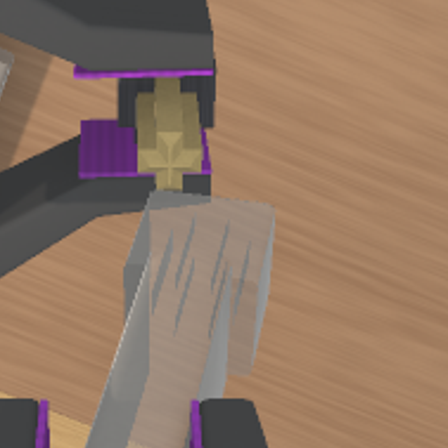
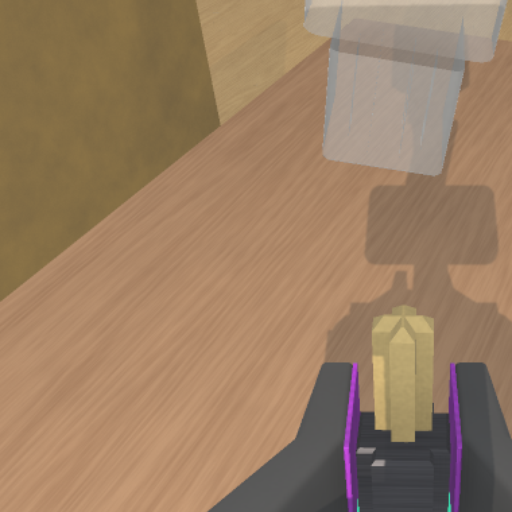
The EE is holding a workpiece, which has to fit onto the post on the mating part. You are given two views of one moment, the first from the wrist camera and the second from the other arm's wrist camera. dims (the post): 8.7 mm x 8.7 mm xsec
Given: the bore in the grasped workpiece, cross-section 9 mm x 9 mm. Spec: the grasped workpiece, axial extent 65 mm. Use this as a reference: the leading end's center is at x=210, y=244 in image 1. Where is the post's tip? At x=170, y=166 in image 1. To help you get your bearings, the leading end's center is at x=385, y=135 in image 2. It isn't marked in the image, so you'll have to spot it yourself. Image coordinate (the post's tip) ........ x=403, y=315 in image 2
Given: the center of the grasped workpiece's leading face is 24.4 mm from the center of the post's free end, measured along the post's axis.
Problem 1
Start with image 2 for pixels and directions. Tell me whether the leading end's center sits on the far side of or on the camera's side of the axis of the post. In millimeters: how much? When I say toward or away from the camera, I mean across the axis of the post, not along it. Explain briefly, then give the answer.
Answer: Image 2: leading end at x=385, y=135, post at x=403, y=315
Image 1: leading end at x=210, y=244, post at x=170, y=166
Let g be the gap along the axis, d the offset away from image 2's camera, and s the offset to the right in image 2
s ≈ -2.0 mm
In image 2 it looks 22.6 mm out along the axis: 0.83 g + 0.56 d + 0.01 s = 22.6
In image 1 it looks 4.2 mm across the axis (right is positive): 1.0 d - 0.02 s = 4.2
Solving: g = 24.4 mm, d = 4.2 mm
Final answer: 4.2 mm to the far side

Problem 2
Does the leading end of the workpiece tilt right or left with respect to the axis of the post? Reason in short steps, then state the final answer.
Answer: Leading end at x=385, y=135
10 mm back along its center line: x=396, y=60
If it were straight, that would be at x=383, y=52
The difference has a component of 12.6 px right
At about 8.62 px/mm, that's 12.6 / 8.62 = 1.5 mm
Its tail end leans asin(1.5 / 10) = 9° that way, so its leading end points left
Final answer: left

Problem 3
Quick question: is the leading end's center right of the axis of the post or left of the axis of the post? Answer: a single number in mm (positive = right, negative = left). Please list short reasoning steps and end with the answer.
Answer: Leading end at x=385, y=135, post at x=403, y=315
Gap along the axis ≈ 24.4 mm
Pushed straight on, it lands at x=388, y=300
Its miss has a component of 14.1 px left
Scale that way ≈ 7.01 px/mm
Offset = 14.1 / 7.01 = 2.0 mm
Final answer: -2.0

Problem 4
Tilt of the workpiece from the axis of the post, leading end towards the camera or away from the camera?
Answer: away

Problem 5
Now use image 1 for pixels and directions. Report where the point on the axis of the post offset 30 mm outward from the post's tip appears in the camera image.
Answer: x=176, y=285

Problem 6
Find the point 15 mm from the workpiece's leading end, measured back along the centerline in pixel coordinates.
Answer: x=186, y=330

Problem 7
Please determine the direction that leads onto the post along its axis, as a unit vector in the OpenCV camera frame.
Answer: [0.00, -0.56, 0.83]

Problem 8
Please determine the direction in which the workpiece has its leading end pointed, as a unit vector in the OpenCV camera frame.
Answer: [0.22, -0.67, 0.71]

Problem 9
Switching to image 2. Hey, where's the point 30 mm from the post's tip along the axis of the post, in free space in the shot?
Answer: x=401, y=101

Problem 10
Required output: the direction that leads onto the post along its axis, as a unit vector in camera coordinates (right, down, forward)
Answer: [0.00, 0.82, 0.57]

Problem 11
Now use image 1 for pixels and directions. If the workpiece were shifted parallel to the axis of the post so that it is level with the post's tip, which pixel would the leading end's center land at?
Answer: x=201, y=151

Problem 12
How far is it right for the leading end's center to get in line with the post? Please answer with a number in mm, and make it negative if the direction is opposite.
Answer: -4.3

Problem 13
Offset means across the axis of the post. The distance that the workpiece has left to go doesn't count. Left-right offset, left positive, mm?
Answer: -4.3 mm

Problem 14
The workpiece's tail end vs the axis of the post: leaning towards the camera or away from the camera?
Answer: away

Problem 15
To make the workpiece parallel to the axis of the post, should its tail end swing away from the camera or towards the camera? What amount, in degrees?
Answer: 8° towards
